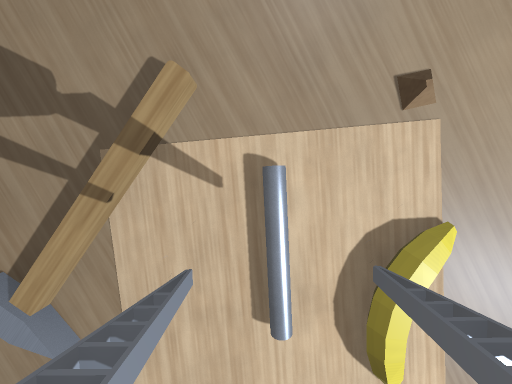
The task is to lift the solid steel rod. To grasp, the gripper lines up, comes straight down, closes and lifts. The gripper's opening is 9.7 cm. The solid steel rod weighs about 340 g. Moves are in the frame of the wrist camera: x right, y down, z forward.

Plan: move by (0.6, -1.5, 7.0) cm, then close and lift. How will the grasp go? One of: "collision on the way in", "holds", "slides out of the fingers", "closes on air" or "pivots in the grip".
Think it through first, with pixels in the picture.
Open fingertips: (223, 228) and (337, 225)
Their height above the table: 0.9 cm
Way in: clear.
The fingers overlap it by 1.1 cm from their tips.
Width at the pads: 1.9 cm
Once gripped, the pads press on it head-on.
Weight: about 340 g
Center of mass: (277, 251), 2.2 cm horizontally from the middle of where it's gripped
The pads can hold that.
Answer: holds
